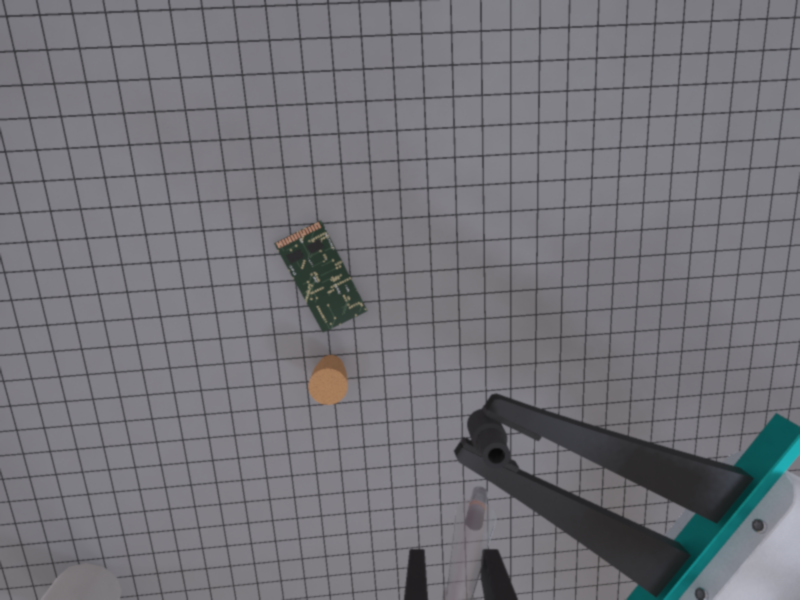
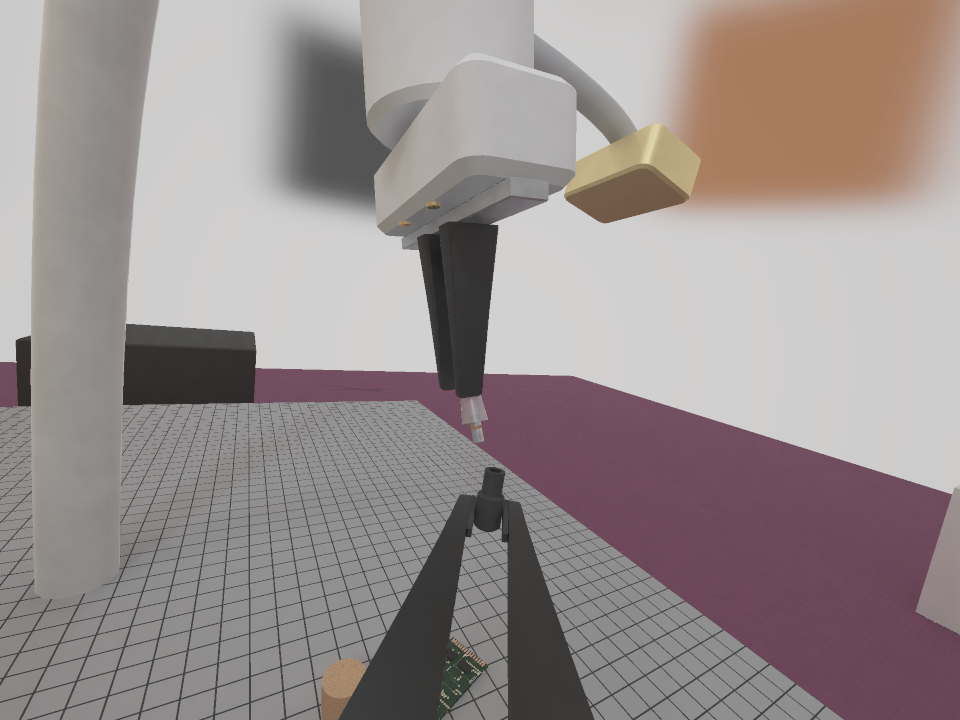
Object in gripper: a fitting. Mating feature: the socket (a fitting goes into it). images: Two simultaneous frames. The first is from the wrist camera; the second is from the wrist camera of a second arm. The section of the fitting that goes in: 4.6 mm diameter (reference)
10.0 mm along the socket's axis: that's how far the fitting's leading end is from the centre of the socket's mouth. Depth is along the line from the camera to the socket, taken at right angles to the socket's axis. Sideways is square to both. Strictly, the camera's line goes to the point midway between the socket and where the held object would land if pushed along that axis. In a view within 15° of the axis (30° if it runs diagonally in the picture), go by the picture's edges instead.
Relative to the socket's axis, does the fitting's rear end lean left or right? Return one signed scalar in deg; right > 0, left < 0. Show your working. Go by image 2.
Tip at (478, 441)
10 mm back along its center line: (474, 418)
If it were straight, that would be at (482, 418)
The difference has a component of 8.1 px left
At about 2.36 px/mm, that's 8.1 / 2.36 = 3.4 mm
Its rear end leans asin(3.4 / 10) = 20° that way, so its tip points right
Answer: -20
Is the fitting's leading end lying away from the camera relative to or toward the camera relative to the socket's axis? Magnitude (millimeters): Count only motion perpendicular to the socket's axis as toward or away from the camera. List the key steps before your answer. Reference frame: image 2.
Image 2: tip at (478, 441), socket at (495, 470)
Image 1: tip at (480, 492), socket at (496, 455)
Let g be the gap along the axis, d the offset away from image 2's camera, and s the offset to the right in image 2
s ≈ -8.6 mm
In image 2 it looks 10.2 mm out along the axis: 0.95 g + 0.3 d + 0.01 s = 10.2
In image 1 it looks 7.6 mm out along the axis: 0.49 g - 0.71 d - 0.51 s = 7.6
Solving: g = 10.1 mm, d = 2.4 mm
Answer: away, 2.4 mm
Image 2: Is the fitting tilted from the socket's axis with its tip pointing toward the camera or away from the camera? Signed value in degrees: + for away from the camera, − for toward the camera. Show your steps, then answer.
If it were straight, the fitting would be seen about 76° from end-on
It's seen about 85° from end-on
Its rear end leans 85 - 76 = 9° away from the camera, so its tip points toward the camera
Answer: -9
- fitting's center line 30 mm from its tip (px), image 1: (461, 585)
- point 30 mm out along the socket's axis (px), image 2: (506, 399)
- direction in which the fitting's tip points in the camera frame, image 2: [0.19, 0.98, -0.12]
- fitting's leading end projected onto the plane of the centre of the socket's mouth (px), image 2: (475, 465)
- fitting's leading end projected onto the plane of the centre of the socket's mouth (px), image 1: (474, 474)
